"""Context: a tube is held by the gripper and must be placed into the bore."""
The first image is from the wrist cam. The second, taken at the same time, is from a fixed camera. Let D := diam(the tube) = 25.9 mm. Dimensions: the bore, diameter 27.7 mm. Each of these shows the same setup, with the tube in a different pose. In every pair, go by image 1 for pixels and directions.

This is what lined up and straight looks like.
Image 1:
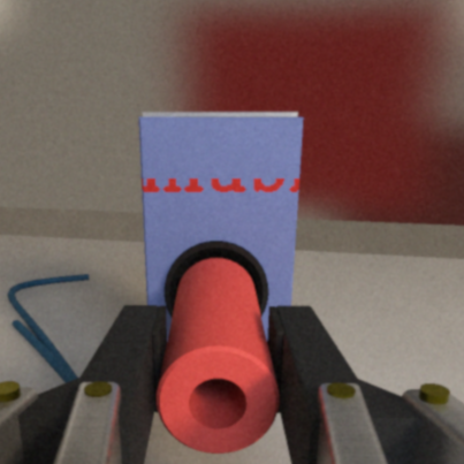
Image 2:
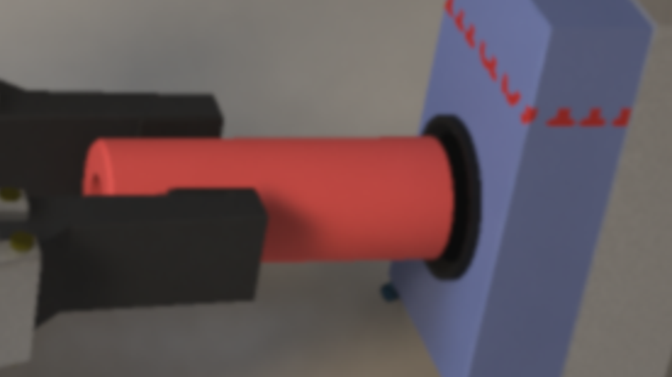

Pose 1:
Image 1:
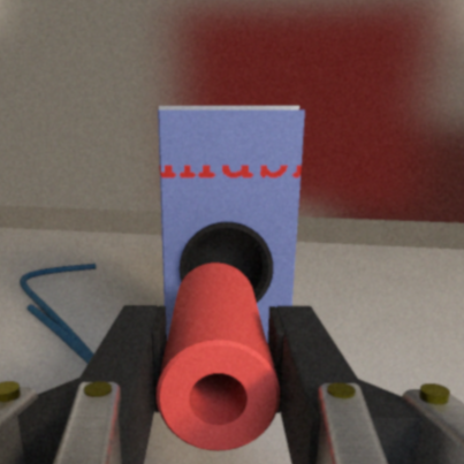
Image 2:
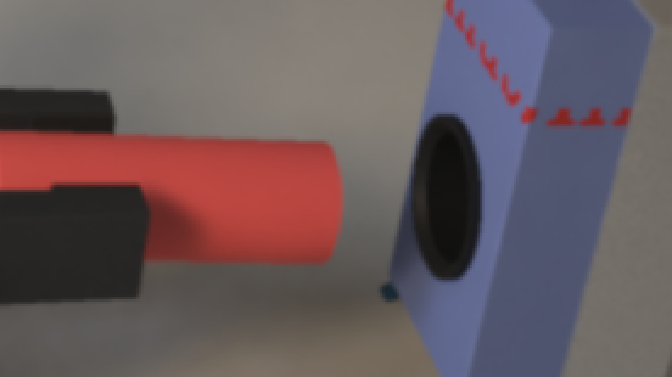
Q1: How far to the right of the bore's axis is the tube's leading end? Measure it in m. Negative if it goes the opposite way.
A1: -0.005
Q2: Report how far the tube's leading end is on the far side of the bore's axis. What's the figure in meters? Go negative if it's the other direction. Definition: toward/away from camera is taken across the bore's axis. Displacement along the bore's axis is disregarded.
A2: 0.003
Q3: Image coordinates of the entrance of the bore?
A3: x=226, y=270
